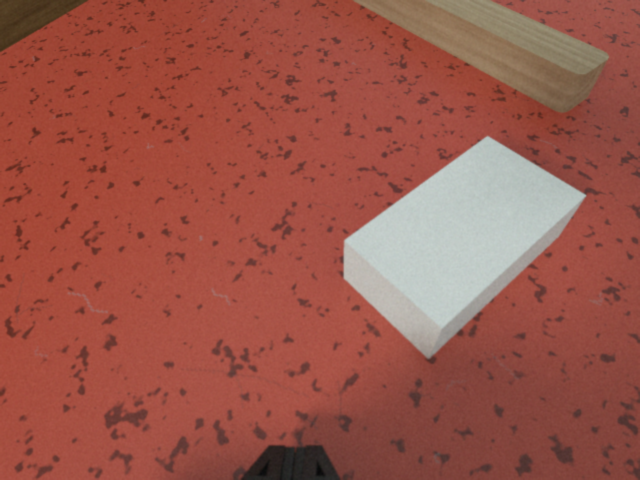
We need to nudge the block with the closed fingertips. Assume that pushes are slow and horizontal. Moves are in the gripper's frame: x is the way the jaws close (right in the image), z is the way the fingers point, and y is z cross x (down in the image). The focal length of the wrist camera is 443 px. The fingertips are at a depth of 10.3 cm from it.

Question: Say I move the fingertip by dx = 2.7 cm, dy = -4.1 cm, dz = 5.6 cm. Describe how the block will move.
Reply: It slides, and turns clockwise by about 25° (seen from above).
